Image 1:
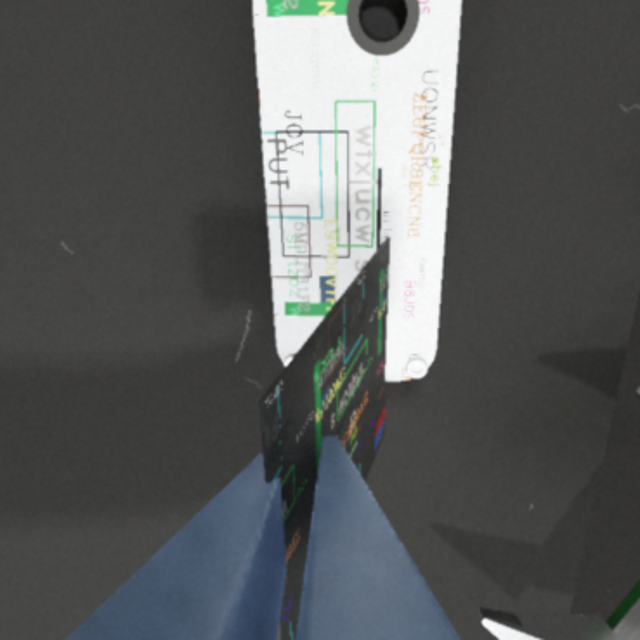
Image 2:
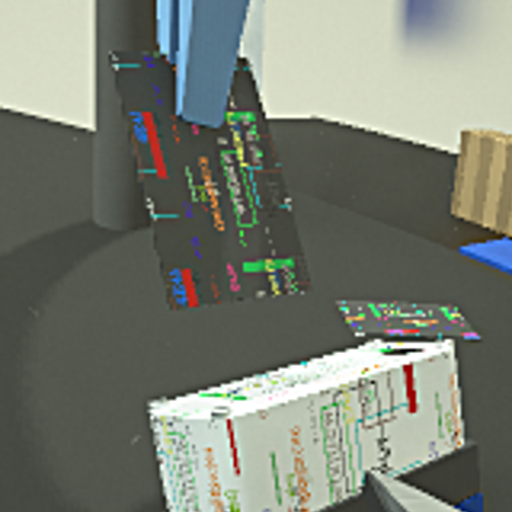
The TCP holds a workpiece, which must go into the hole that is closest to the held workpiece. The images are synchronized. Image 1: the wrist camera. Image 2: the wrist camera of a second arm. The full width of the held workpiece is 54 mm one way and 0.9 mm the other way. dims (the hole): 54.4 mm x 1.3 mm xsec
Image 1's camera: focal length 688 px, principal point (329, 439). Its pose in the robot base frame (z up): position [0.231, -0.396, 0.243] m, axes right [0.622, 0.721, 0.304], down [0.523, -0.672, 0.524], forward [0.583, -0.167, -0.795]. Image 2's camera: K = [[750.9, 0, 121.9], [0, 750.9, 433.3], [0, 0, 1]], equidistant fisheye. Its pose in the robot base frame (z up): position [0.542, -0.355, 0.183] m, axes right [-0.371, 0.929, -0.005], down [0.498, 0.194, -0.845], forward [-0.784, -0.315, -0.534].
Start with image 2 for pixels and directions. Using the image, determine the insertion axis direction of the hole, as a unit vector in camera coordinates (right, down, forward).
[0.19, 0.96, 0.20]

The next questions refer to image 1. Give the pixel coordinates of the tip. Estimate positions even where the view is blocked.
(385, 344)

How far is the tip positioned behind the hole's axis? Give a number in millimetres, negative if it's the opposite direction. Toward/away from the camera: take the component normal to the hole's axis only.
+9

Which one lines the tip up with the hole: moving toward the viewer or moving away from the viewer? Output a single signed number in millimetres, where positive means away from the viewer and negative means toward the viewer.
-9

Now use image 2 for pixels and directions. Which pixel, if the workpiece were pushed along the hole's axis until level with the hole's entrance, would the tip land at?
(262, 395)

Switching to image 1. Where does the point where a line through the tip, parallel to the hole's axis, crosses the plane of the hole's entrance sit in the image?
(388, 297)

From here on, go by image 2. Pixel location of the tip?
(245, 299)

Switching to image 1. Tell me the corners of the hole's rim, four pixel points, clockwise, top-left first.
(377, 171), (382, 171), (378, 350), (374, 350)

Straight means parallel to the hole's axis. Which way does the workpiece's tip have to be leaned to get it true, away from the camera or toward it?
Toward

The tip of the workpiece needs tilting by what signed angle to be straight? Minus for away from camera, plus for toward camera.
+3°

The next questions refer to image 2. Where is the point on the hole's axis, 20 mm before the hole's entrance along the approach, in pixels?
(267, 328)

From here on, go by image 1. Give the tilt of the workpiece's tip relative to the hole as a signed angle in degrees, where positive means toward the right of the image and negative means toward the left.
+10°

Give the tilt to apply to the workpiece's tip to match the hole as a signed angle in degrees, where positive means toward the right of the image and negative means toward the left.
-10°

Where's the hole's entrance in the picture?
(378, 267)

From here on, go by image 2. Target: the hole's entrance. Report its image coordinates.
(277, 388)

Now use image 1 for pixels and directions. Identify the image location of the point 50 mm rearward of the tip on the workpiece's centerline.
(334, 441)

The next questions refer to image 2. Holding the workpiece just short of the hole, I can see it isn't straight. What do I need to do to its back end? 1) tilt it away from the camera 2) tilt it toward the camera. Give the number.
2

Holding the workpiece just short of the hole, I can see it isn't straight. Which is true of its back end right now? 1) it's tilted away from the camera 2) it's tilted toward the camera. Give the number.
1
